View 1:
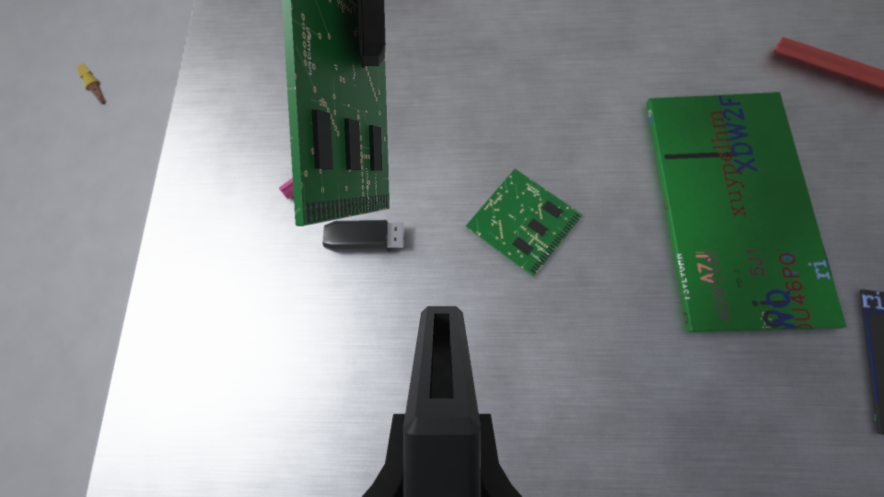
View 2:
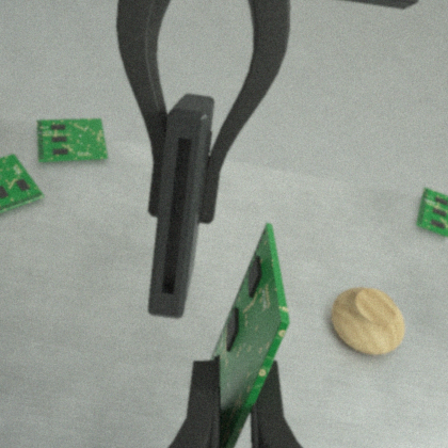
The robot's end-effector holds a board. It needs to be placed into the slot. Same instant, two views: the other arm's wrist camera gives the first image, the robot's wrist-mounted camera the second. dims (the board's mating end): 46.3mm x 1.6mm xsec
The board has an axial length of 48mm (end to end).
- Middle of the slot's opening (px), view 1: (441, 345)
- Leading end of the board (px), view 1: (352, 215)
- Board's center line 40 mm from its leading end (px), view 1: (344, 24)
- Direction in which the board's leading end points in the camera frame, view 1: [0.02, 0.99, 0.14]
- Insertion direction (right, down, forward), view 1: [0.00, 0.99, 0.14]
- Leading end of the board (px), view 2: (236, 303)
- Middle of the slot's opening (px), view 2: (176, 219)
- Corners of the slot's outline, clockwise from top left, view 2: (178, 137), (192, 139), (173, 294), (161, 292)
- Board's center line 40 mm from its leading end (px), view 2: (236, 404)
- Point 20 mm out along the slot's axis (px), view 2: (166, 244)
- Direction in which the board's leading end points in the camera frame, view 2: [-0.02, -0.27, 0.96]
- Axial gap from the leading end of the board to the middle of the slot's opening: 26 mm
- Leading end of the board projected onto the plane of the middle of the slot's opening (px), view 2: (237, 262)
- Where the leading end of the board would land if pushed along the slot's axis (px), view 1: (355, 329)
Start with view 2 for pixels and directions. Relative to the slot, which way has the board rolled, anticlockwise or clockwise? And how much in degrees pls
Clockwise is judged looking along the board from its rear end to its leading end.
Clockwise, 13°
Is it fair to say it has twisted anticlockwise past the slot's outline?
No
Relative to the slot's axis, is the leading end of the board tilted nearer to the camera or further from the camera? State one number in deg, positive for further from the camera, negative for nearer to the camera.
0
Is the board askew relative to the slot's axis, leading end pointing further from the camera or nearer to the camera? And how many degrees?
0°
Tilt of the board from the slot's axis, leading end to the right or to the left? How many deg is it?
Left, 1°
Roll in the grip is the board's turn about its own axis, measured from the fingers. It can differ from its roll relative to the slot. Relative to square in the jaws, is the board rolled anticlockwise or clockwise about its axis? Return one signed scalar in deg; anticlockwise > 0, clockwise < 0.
-20
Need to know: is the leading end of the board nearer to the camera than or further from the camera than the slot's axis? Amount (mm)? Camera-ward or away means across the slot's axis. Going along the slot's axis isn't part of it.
Further, 10 mm
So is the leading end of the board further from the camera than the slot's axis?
Yes
